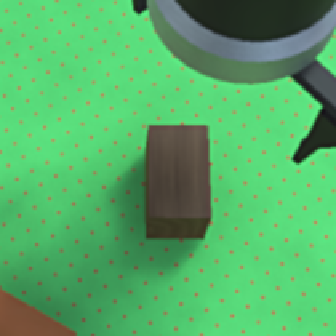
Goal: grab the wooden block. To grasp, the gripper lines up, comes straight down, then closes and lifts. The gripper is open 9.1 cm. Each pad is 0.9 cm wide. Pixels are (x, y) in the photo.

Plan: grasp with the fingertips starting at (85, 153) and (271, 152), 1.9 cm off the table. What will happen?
It's held firmly, and lifts cleanly.
